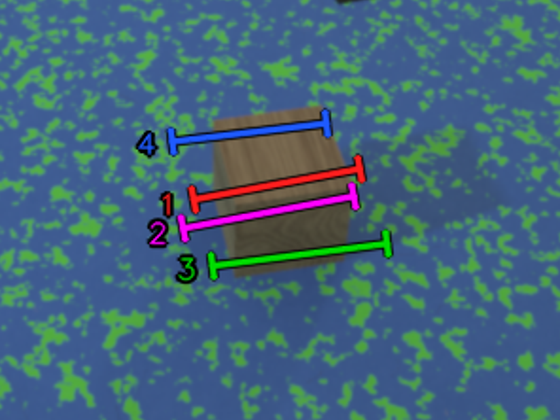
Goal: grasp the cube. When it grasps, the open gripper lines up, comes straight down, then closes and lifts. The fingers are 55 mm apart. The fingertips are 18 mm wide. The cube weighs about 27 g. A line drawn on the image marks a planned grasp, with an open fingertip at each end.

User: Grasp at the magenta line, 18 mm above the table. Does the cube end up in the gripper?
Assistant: Yes
